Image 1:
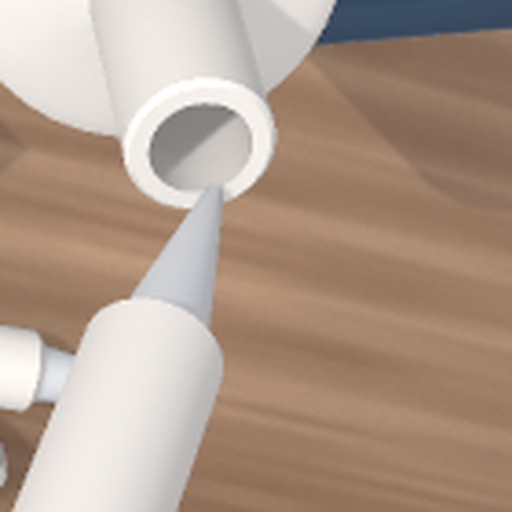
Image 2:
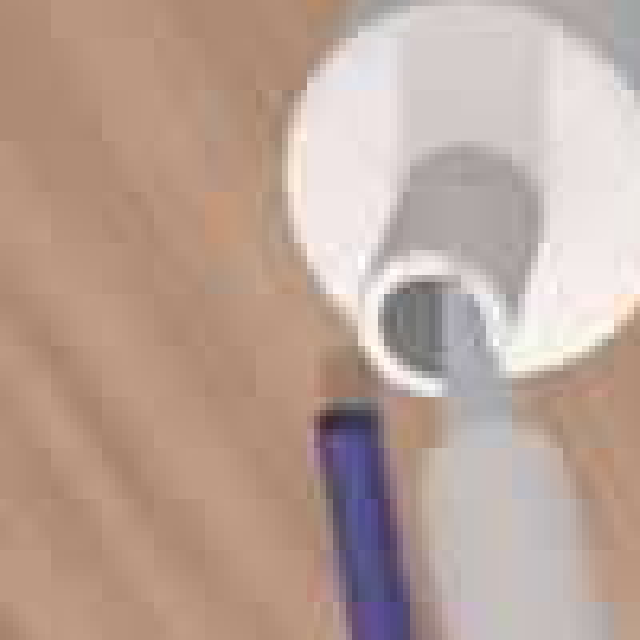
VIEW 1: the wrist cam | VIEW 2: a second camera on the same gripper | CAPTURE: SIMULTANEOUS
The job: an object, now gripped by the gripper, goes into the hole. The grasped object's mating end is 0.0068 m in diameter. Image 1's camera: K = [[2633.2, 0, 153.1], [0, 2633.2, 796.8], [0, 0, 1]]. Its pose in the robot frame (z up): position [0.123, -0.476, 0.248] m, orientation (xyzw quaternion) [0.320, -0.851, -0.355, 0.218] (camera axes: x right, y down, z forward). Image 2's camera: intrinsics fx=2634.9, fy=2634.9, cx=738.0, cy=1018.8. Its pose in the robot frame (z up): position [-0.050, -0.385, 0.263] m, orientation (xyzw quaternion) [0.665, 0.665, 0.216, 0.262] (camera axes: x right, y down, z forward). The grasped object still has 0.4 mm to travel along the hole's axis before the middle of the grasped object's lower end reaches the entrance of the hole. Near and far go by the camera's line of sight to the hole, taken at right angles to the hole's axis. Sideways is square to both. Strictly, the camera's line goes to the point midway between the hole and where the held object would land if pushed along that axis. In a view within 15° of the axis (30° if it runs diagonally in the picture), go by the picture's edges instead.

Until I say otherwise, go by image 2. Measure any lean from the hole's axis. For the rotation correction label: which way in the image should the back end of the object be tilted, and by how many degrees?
Left, 19.5°
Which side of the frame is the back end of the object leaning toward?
Right
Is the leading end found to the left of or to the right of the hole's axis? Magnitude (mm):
0 mm
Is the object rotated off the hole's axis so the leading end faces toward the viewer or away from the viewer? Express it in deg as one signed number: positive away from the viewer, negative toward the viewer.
-9.2
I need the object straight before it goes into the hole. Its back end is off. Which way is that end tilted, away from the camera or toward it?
Away from the camera.
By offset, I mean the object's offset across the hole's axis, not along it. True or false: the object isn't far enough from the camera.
True
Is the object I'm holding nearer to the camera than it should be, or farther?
It's nearer than it should be.
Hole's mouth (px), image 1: [200, 148]
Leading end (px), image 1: [214, 192]
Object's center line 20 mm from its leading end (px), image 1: [149, 366]
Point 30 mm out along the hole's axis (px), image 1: [275, 429]
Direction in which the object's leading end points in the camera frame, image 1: [0.23, -0.72, 0.65]
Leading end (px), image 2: [452, 286]
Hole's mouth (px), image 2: [432, 327]
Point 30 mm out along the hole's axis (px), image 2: [356, 544]
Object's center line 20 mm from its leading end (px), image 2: [495, 490]
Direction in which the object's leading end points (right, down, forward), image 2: [-0.20, -0.80, 0.56]
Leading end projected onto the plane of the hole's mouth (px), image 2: [453, 283]
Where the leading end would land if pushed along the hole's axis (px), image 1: [213, 188]
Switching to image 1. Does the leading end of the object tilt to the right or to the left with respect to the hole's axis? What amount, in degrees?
Right, 20.7°
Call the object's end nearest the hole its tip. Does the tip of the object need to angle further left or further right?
Further left
